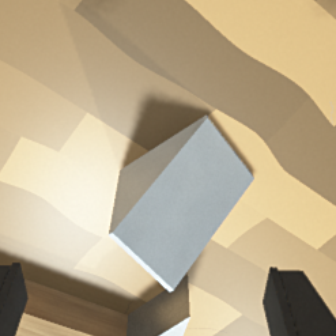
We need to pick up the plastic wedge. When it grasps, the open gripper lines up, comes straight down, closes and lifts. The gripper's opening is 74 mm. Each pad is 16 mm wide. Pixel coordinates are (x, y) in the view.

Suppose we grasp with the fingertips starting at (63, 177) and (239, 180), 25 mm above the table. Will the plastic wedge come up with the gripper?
No
